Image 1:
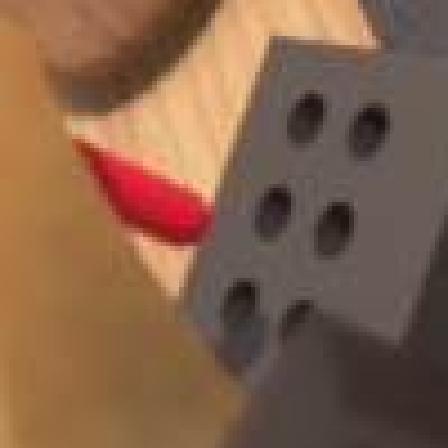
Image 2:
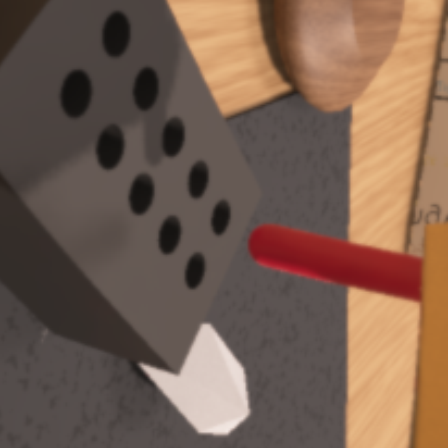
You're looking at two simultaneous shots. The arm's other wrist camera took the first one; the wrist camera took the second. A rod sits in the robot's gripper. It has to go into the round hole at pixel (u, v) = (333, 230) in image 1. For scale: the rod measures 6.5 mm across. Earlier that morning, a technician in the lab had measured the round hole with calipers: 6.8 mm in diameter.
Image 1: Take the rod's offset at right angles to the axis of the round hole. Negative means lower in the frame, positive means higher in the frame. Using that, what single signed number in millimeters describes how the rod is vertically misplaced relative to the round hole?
-5 mm
